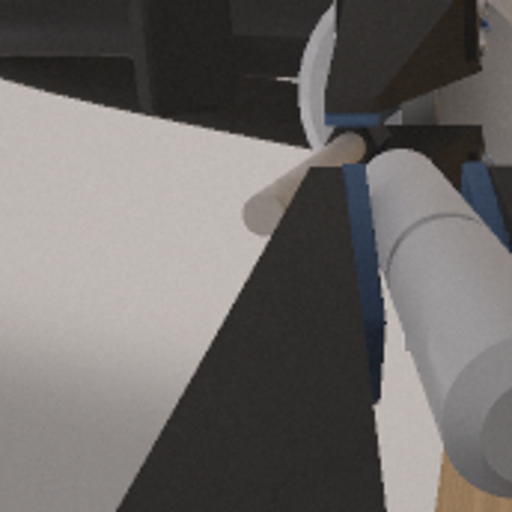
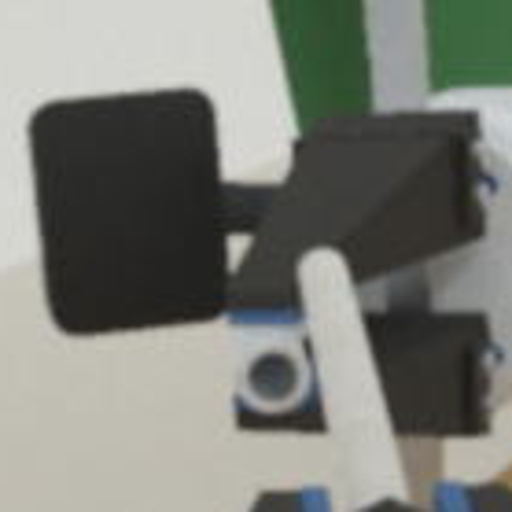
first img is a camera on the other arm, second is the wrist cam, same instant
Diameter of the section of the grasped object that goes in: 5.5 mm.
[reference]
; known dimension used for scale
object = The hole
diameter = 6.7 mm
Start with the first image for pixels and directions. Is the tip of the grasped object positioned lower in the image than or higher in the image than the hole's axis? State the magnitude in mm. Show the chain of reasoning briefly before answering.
Tip at (263,215), hole at (399,191)
Gap along the axis ≈ 15.1 mm
Pushed straight in, it lands at (261,244)
Its miss has a component of 53.2 px down in the image
Scale that way ≈ 8.77 px/mm
Offset = 53.2 / 8.77 = 6.1 mm
=> 6.1 mm lower
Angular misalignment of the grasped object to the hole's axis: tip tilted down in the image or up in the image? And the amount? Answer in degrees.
1° down
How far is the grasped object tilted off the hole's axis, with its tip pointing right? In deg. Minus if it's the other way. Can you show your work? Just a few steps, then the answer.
Tip at (263,215)
50 mm back along its center line: (344,152)
If it were straight, that would be at (267,153)
The difference has a component of 77.2 px right
At about 5.81 px/mm, that's 77.2 / 5.81 = 13.3 mm
Its tail end leans asin(13.3 / 50) = 15° that way, so its tip points left
=> -15
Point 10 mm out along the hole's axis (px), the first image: (390,175)
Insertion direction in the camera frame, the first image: [-0.02, 0.18, -0.98]
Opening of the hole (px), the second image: (273,377)
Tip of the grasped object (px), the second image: (322,271)
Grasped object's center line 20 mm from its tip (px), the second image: (340,347)
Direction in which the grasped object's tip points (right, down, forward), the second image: [0.02, -0.54, 0.84]
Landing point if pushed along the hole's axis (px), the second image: (311,255)
